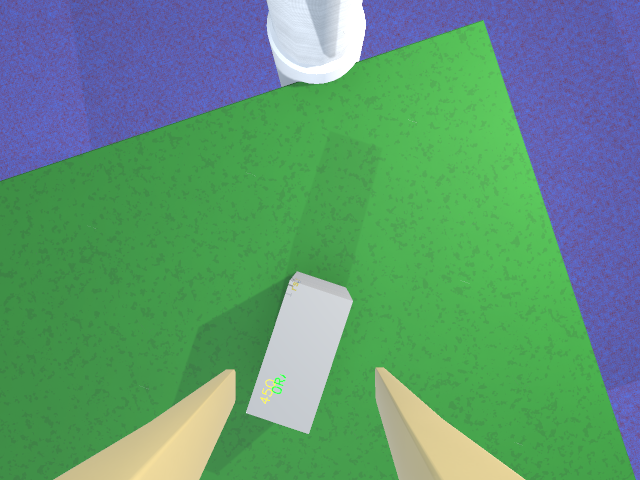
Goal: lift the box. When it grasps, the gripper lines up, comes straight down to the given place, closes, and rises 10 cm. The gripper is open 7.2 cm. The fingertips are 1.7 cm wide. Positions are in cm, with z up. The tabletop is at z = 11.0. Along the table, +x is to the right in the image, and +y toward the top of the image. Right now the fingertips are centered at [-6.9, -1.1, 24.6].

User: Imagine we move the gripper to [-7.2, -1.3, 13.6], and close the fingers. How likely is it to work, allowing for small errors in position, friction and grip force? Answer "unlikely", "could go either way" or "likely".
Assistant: could go either way
